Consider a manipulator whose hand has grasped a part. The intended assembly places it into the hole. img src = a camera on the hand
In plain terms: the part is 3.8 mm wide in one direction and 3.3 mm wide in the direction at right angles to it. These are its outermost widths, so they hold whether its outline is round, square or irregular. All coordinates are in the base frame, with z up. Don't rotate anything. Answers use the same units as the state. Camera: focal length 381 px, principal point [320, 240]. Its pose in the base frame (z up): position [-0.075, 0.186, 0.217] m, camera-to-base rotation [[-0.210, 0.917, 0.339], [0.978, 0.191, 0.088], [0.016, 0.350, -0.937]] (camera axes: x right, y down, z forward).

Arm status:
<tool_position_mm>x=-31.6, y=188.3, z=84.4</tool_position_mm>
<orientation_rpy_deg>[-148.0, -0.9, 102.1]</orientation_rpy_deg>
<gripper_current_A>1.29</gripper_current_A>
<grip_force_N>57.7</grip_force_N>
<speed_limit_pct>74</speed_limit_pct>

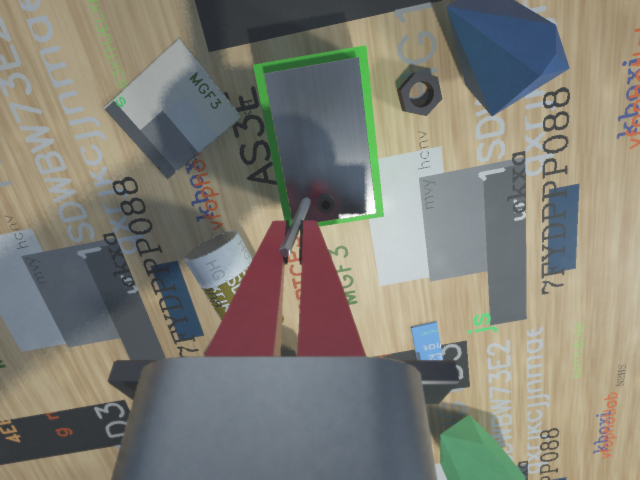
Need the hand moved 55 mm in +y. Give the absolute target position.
x=-31.6, y=243.3, z=84.4
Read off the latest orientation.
[-148.0, -0.9, 102.1]
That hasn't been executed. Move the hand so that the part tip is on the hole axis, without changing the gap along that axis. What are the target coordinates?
x=-30.1, y=197.1, z=84.4
